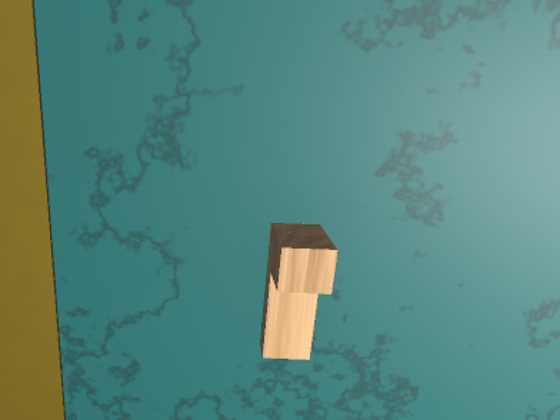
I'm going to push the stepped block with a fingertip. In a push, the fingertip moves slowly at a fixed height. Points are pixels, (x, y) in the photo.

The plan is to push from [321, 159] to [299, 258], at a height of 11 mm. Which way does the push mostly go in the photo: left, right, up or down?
down

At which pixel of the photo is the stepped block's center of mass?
[294, 282]

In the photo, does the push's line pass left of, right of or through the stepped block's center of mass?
Through it

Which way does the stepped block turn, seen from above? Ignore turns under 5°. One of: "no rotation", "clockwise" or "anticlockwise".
no rotation
